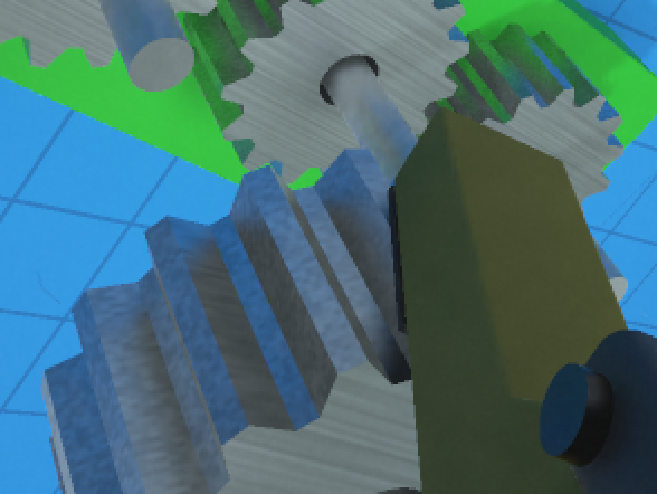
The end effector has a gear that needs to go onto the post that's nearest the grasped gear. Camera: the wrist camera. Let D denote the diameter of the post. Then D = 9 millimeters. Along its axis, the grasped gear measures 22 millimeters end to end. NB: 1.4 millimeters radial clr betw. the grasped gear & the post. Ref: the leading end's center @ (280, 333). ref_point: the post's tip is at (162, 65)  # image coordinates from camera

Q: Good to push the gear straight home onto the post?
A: Yes. It's lined up and straight, so slide it straight on.
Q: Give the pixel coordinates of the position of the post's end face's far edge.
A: (172, 87)
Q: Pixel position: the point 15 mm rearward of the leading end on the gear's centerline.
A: (337, 460)
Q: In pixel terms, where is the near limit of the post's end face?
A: (151, 42)
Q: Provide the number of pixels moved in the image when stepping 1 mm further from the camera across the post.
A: 5.6
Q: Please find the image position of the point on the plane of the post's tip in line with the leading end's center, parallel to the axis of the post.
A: (162, 69)
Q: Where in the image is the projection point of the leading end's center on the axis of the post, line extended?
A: (281, 328)
